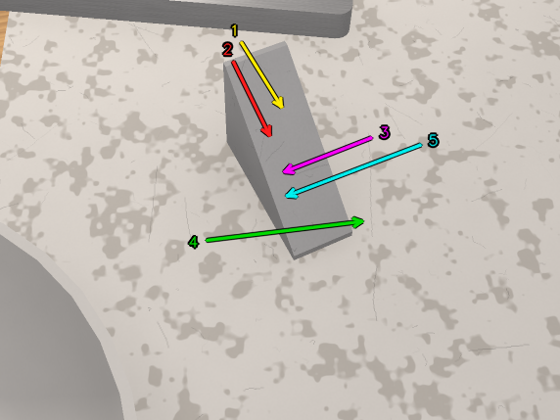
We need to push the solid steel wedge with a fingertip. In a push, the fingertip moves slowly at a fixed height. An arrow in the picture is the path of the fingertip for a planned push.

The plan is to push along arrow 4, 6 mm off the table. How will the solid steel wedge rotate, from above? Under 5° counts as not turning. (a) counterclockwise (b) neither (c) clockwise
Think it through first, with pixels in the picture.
The push goes from [207, 240] to [361, 221].
In the picture, it goes mostly right.
The center of mass is at [278, 145]. Projected to the push's height, it's at [277, 161].
The push's line passes below the center of mass.
Pushing right, below the center of mass, turns it counterclockwise.
Answer: a
